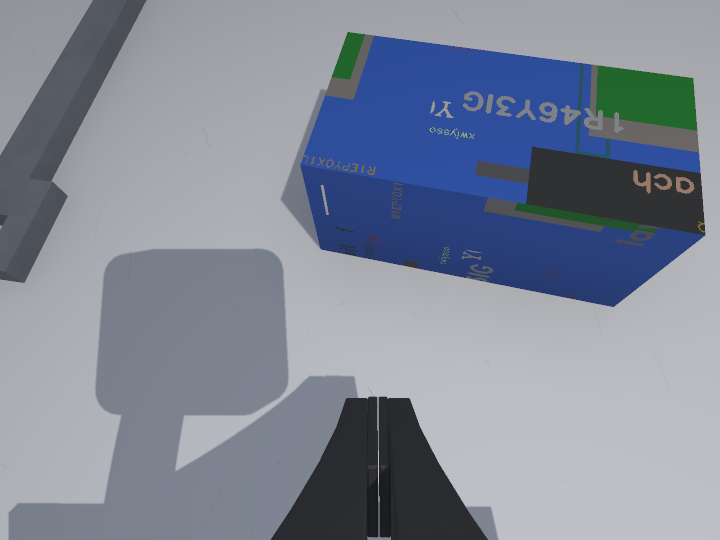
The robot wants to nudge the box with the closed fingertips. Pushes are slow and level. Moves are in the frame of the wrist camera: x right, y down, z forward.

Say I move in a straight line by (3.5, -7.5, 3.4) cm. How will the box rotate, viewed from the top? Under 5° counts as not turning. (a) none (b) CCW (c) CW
a
